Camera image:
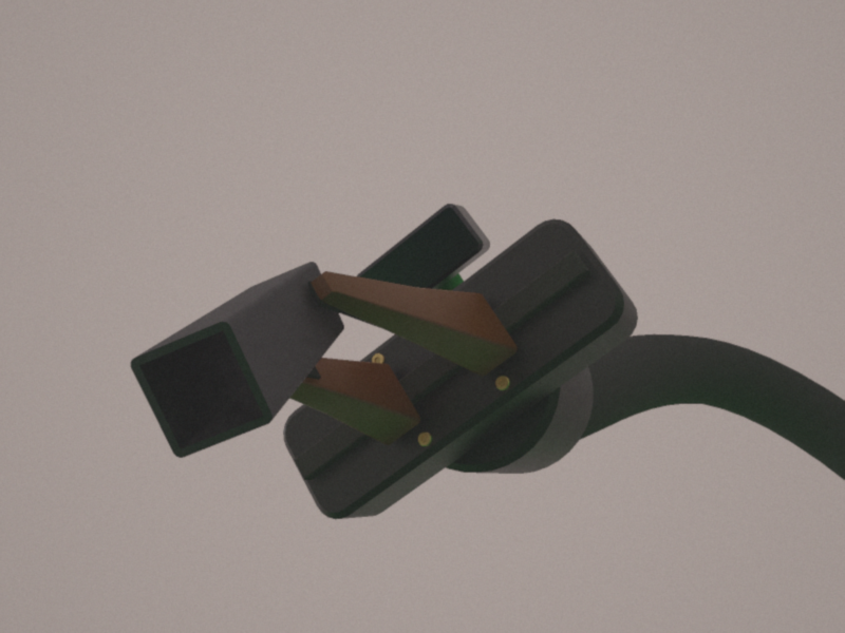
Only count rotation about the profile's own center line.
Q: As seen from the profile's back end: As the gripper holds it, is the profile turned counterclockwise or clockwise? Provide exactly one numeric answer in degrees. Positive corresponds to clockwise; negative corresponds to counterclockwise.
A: -16

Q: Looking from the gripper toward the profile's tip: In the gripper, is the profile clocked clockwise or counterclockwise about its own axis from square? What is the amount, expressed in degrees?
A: counterclockwise, 16°

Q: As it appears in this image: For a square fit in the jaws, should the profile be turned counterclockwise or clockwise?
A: counterclockwise

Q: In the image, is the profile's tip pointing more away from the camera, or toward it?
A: toward
